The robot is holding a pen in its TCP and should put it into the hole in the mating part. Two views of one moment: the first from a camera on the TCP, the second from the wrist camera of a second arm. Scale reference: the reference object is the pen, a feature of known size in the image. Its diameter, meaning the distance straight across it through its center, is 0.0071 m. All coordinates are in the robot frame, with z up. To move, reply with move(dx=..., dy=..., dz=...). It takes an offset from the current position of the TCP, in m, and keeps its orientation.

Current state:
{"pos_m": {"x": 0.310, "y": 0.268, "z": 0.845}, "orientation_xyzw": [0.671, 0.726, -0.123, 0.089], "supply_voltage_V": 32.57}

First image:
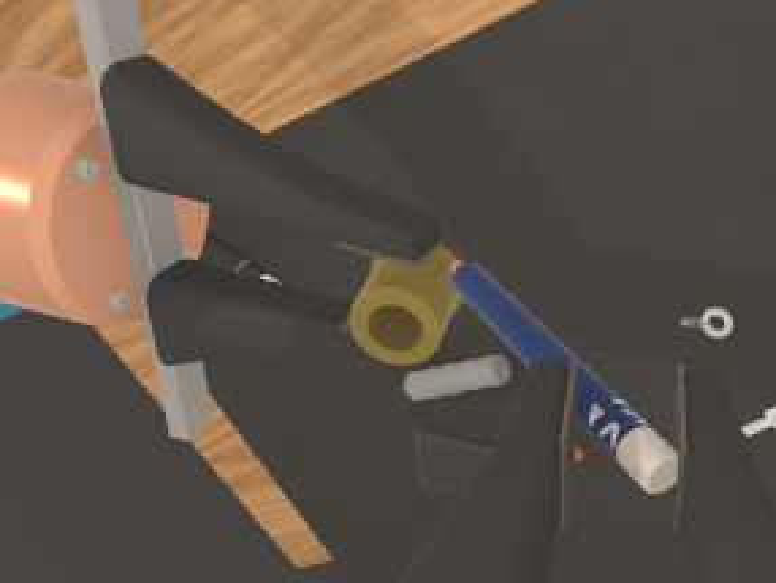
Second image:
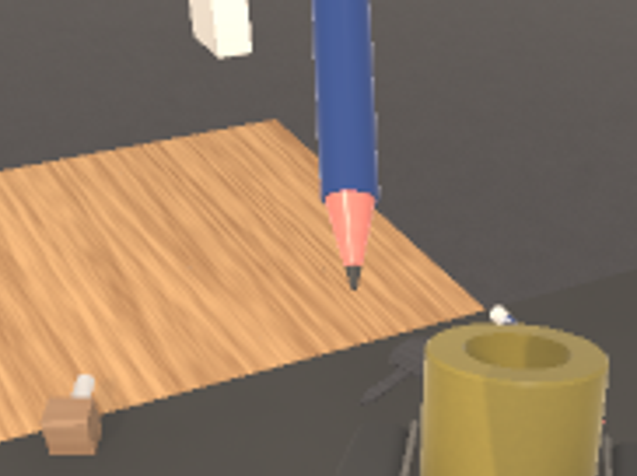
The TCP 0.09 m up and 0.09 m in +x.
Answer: move(dx=0.090, dy=0.000, dz=0.090)
